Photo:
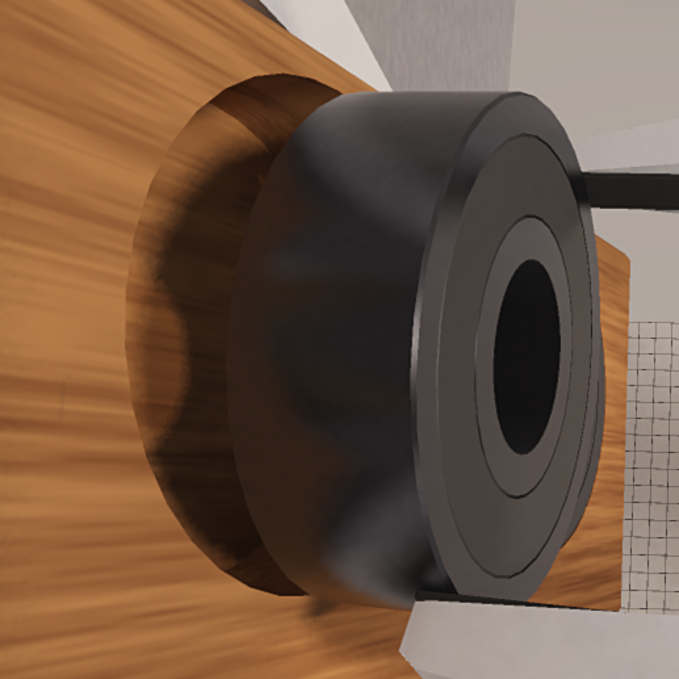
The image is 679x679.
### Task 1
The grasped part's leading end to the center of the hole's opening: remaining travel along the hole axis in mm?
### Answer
4 mm

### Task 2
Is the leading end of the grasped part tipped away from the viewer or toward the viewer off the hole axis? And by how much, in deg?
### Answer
Toward, 4°

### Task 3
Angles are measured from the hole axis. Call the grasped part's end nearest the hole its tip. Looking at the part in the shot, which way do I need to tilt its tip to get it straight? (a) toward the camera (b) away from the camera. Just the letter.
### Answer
b

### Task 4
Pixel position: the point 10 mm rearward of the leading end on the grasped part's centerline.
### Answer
[483, 354]

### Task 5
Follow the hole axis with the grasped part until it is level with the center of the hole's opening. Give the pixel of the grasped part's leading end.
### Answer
[340, 349]

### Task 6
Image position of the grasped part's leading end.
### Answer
[381, 348]

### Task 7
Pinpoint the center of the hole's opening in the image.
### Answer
[324, 336]

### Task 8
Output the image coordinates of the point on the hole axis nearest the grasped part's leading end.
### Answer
[366, 335]

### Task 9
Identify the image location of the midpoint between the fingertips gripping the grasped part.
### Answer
[502, 368]

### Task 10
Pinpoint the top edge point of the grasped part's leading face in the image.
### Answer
[390, 98]

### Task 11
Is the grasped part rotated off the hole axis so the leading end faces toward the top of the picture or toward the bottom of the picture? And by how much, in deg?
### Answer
Up, 4°

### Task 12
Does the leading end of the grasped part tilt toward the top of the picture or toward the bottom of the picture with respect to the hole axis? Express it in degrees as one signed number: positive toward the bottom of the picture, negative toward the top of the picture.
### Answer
-4

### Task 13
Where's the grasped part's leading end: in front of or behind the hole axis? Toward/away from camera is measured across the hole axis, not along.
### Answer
Behind

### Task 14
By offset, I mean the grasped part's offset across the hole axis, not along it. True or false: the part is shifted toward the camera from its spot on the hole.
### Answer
False
